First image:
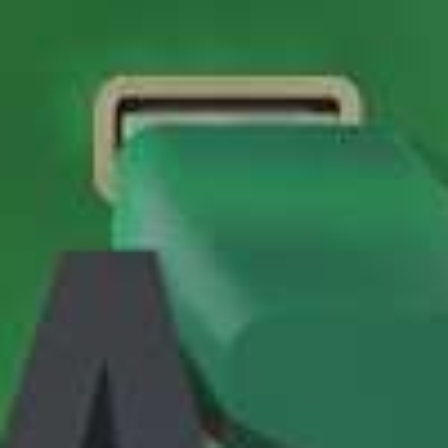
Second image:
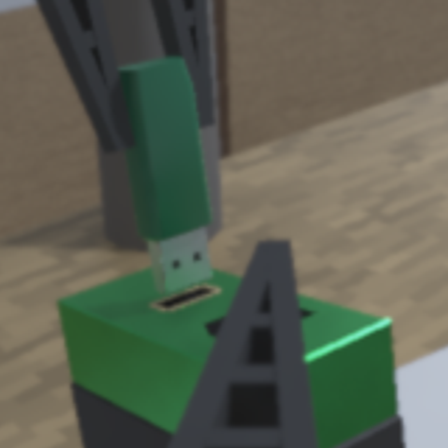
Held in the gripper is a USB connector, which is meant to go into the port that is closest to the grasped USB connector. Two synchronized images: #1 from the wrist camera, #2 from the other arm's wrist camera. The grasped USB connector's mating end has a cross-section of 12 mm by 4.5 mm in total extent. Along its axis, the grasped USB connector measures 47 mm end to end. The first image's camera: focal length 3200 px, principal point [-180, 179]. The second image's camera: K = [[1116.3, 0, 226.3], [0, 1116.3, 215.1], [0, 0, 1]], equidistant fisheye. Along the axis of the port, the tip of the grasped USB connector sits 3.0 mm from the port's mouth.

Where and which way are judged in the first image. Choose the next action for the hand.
It's lined up and straight, so guide it straight in.
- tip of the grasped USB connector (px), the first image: [229, 152]
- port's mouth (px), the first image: [226, 140]
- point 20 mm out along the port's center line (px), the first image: [276, 224]
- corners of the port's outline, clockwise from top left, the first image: [115, 95], [340, 95], [337, 185], [113, 185]
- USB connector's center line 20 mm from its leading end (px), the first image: [283, 238]
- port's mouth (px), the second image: [185, 297]
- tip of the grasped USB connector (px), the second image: [184, 284]
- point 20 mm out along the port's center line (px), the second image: [171, 207]
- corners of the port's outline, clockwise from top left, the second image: [154, 304], [202, 286], [216, 291], [168, 309]
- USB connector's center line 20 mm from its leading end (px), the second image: [170, 193]
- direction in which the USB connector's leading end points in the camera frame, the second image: [0.14, 0.95, 0.27]
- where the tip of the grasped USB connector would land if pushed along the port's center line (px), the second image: [186, 297]
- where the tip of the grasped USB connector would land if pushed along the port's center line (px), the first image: [223, 140]
